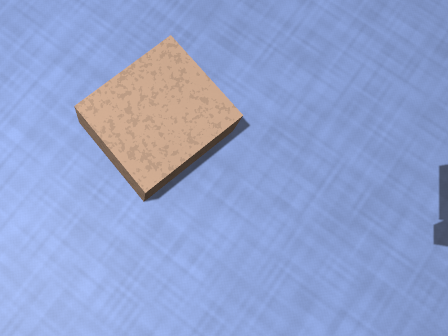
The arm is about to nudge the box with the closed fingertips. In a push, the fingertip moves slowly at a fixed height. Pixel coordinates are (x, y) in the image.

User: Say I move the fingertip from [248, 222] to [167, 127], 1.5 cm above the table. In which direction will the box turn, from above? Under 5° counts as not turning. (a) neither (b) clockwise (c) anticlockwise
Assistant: a
